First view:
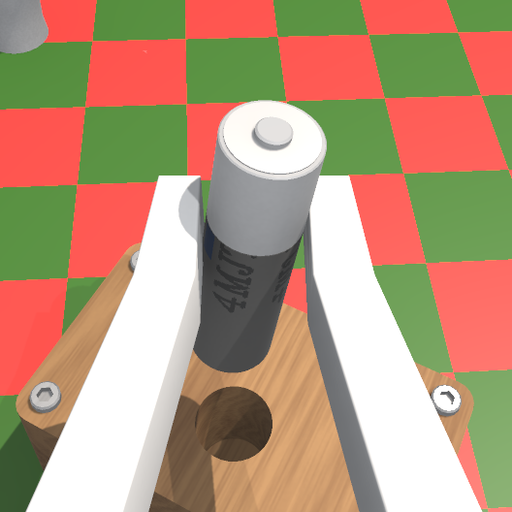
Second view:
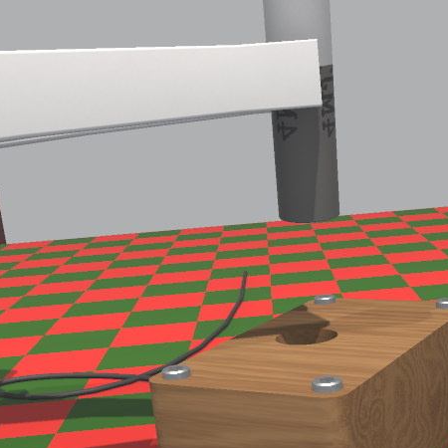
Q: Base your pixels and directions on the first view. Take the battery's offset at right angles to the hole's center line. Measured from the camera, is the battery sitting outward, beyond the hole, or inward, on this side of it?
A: Outward
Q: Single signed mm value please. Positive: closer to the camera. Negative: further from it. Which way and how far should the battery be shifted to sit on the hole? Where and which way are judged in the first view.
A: 3
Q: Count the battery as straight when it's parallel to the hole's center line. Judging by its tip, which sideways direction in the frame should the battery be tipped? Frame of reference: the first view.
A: Right
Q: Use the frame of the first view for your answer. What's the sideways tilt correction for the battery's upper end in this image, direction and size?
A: Left, 6°
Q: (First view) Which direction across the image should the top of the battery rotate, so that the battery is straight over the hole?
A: Left
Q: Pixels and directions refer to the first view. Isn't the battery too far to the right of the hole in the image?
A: No
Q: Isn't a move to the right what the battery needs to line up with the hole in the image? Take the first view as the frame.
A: Yes
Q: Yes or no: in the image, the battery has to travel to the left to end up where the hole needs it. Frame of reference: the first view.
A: No
